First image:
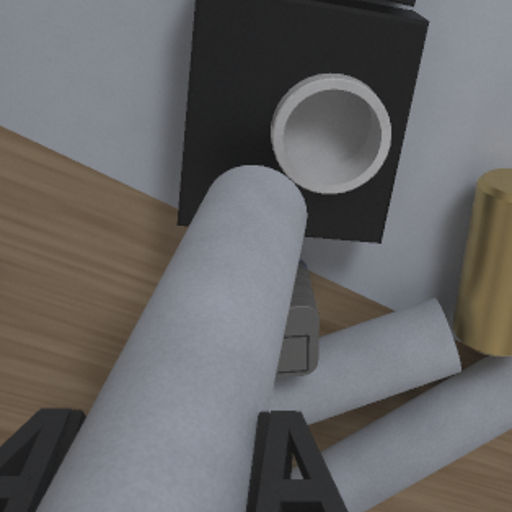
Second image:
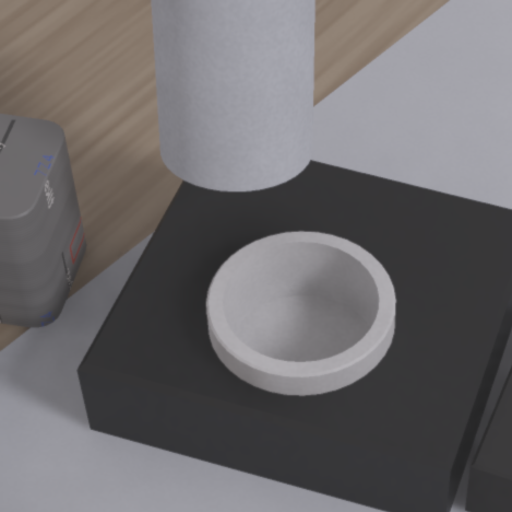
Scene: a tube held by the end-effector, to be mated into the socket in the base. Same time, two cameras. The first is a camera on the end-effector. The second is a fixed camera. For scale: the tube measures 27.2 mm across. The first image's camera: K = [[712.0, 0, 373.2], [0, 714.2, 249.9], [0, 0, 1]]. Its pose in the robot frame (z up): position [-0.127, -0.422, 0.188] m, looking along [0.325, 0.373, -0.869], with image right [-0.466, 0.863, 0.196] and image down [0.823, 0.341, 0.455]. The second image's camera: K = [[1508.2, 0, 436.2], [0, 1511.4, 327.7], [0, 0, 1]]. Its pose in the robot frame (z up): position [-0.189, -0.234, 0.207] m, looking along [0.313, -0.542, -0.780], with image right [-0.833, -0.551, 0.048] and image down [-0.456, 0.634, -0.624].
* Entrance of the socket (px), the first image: (332, 138)
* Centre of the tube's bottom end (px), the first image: (255, 213)
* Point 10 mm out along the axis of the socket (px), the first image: (338, 150)
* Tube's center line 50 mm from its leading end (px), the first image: (218, 316)
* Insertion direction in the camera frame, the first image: [-0.20, -0.45, 0.87]
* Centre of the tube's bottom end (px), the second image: (236, 148)
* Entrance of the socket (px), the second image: (301, 300)
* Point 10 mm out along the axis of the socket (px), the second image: (300, 262)
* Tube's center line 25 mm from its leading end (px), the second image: (234, 23)
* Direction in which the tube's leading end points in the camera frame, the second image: [-0.07, 0.77, 0.64]
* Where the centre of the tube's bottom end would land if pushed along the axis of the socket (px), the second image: (240, 198)
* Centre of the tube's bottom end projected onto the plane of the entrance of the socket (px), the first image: (253, 194)
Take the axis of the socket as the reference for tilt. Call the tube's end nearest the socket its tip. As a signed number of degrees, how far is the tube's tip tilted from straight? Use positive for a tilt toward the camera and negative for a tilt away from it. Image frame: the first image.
-2.4°
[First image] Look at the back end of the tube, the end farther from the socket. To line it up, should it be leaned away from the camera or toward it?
Away
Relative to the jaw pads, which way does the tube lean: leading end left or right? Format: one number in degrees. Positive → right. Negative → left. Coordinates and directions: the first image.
0.0
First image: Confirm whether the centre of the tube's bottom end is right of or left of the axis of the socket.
Left
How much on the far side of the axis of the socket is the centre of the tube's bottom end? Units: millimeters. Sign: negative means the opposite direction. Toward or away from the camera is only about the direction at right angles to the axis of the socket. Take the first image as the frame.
9.9
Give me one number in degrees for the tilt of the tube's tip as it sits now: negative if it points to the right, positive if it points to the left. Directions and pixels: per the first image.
-11.3°
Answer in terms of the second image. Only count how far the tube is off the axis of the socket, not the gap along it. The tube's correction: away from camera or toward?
Toward the camera.
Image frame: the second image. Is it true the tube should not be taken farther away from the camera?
Yes
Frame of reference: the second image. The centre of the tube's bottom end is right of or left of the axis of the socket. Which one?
Left
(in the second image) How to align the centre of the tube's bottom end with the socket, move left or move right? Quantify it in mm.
Right, 9.9 mm
